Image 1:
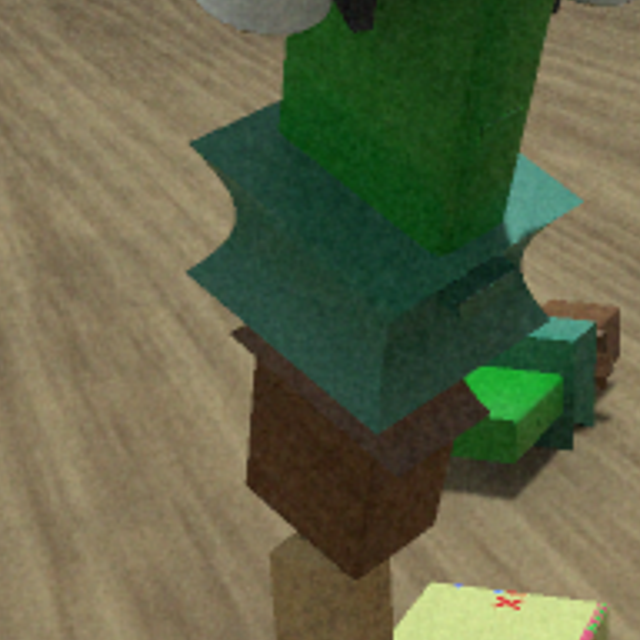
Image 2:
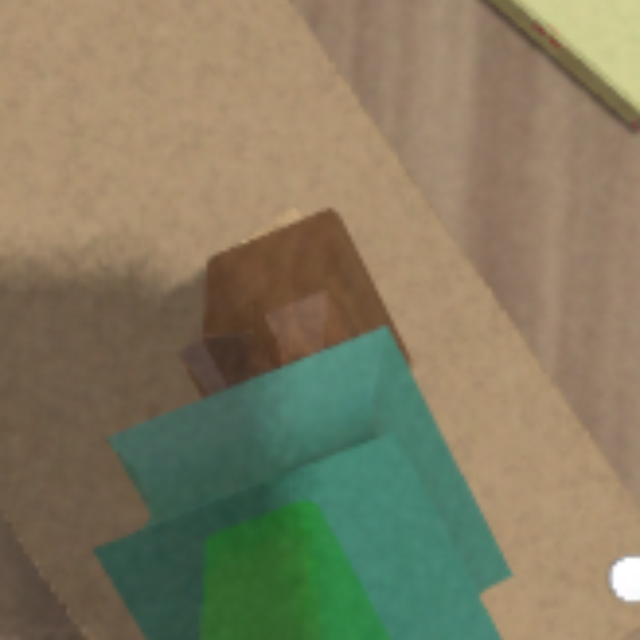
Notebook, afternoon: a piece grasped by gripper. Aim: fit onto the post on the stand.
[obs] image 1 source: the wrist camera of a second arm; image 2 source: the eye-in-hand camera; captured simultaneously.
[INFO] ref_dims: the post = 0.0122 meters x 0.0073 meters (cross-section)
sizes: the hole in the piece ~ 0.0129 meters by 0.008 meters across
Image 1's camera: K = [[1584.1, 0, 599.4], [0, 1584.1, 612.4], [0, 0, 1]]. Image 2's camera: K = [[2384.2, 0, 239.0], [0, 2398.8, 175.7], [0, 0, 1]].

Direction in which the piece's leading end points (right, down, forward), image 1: [-0.22, 0.57, 0.79]
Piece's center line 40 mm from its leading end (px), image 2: [313, 561]
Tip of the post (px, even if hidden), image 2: [299, 279]
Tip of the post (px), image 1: [328, 538]

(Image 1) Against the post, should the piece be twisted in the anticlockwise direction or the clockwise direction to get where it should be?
anticlockwise

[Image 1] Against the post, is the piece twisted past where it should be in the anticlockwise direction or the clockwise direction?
clockwise
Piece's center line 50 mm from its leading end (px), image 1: [393, 155]
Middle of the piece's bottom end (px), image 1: [340, 504]
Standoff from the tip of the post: 5.3 mm
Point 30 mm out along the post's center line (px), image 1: [311, 286]

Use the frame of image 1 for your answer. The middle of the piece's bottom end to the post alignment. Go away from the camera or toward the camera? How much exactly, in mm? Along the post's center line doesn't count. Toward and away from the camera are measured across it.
Away, 2.5 mm

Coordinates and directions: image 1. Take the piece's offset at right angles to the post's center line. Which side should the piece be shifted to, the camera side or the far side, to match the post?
The far side, 2.5 mm.
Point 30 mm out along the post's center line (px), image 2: [310, 275]

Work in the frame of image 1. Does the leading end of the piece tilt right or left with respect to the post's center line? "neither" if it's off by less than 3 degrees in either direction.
Left

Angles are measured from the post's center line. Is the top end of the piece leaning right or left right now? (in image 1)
Right
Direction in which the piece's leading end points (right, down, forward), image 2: [0.02, -0.44, 0.90]
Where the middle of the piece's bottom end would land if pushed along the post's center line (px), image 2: [307, 310]
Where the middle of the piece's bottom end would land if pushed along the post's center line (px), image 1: [343, 546]

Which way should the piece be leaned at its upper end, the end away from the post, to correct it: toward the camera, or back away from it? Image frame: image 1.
Back away from it
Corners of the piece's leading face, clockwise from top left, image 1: [241, 484], [327, 429], [438, 523], [355, 584]
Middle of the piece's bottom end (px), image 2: [309, 310]

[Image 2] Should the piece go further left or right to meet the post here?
left

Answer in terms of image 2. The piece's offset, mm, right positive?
0.8 mm

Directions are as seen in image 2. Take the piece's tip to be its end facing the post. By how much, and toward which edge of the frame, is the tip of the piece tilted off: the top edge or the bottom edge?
29° toward the top edge

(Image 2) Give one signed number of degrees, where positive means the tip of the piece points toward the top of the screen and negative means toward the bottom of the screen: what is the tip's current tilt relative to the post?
29
